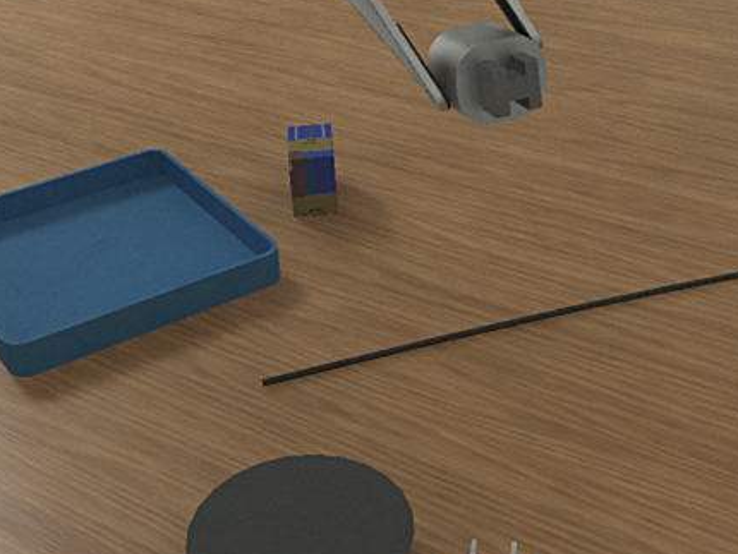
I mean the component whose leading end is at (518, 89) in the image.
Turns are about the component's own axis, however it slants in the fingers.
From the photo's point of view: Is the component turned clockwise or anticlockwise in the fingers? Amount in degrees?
21° clockwise

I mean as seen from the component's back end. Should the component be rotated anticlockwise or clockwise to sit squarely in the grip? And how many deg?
21° clockwise
